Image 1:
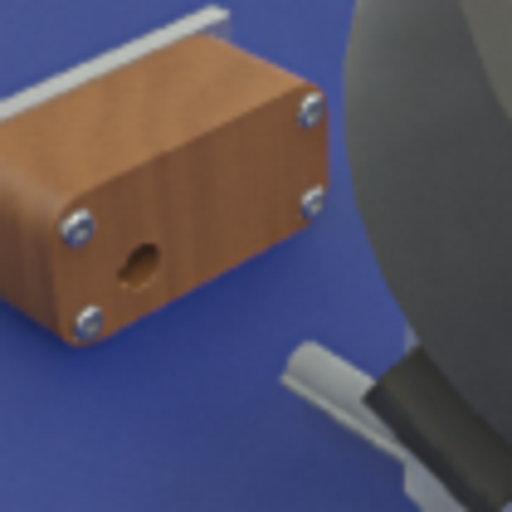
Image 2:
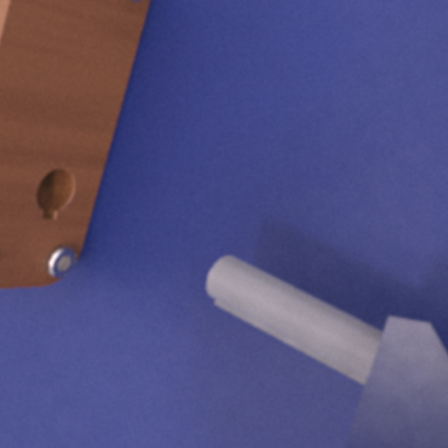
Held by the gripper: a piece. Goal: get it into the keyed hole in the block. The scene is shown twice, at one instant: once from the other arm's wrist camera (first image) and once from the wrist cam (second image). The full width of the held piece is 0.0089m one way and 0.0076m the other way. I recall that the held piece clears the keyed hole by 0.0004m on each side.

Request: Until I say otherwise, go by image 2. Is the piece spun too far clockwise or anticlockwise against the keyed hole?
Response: anticlockwise

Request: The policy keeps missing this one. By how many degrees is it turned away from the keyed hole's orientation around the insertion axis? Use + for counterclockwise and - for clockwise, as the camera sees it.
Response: 16°

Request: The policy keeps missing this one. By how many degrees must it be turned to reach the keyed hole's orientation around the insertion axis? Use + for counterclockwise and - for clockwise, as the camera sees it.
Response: -16°

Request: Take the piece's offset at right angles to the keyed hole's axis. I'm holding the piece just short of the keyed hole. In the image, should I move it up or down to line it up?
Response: up

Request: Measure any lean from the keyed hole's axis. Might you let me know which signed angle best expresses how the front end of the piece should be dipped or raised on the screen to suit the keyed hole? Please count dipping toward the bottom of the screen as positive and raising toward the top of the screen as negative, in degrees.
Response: +2°

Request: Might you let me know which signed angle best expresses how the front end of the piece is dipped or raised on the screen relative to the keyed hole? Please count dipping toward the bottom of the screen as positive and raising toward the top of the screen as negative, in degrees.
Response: -2°

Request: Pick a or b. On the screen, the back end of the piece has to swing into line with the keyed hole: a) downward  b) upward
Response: b
